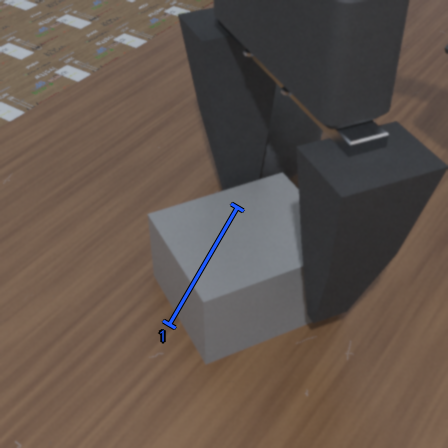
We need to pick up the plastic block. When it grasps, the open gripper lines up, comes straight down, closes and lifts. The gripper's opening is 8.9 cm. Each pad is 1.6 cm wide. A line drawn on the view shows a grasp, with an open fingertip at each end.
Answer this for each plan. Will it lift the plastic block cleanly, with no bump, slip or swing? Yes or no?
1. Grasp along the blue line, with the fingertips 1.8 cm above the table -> No
